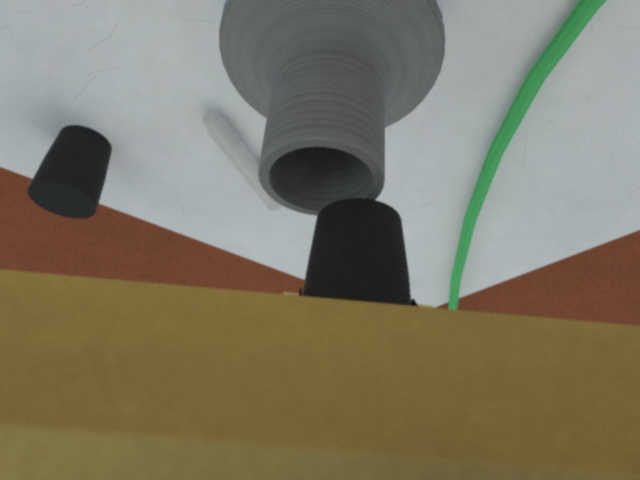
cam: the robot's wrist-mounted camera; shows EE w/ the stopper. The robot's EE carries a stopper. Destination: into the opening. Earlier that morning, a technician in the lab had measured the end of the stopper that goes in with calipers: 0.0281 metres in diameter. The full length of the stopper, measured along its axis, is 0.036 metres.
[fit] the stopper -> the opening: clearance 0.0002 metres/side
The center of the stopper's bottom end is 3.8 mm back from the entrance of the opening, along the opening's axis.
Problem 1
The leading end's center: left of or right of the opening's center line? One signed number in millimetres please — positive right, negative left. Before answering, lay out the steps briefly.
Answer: Leading end at (358, 222), opening at (321, 181)
Gap along the axis ≈ 3.8 mm
Pushed straight in, it lands at (359, 211)
Its miss has a component of 39.4 px right
Scale that way ≈ 3.53 px/mm
Offset = 39.4 / 3.53 = 11.2 mm
=> 11.2
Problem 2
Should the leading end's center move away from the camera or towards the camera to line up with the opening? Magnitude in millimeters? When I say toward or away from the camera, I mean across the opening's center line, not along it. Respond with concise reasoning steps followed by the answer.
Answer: Leading end at (358, 222), opening at (321, 181)
Gap along the axis ≈ 3.8 mm
Pushed straight in, it lands at (359, 211)
Its miss has a component of 28.0 px away from the camera
Scale that way ≈ 2.06 px/mm
Offset = 28.0 / 2.06 = 13.6 mm
=> towards, 13.6 mm
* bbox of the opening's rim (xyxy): [268, 146, 373, 211]
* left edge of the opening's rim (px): (269, 179)
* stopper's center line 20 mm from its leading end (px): (356, 284)
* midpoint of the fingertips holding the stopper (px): (354, 311)
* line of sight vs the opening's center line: 53 deg
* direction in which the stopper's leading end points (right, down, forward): [0.06, -0.86, 0.51]
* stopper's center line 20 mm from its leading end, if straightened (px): (356, 284)
